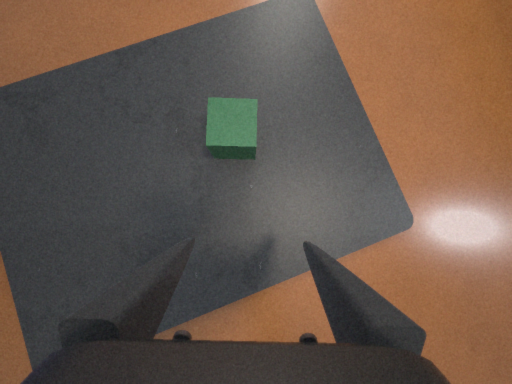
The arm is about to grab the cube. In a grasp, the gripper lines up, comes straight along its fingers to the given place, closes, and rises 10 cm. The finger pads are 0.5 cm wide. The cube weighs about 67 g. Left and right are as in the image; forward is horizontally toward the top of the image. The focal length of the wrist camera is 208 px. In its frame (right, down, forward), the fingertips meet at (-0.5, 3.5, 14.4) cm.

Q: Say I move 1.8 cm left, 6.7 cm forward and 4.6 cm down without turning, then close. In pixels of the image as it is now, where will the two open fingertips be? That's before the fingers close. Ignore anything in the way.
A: (190, 161) and (270, 164)

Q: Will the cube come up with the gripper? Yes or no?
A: No

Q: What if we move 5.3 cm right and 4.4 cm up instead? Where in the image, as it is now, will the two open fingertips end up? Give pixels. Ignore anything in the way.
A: (281, 252) and (433, 256)

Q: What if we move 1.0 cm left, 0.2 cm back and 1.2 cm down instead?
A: (185, 241) and (286, 244)

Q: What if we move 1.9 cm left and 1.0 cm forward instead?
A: (168, 226) and (276, 230)

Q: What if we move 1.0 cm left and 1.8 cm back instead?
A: (179, 267) and (289, 270)

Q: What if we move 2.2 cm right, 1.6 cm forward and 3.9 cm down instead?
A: (231, 216) and (315, 219)

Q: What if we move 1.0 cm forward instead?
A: (195, 225) and (302, 229)

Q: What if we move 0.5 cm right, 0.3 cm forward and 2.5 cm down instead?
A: (209, 232) and (301, 235)
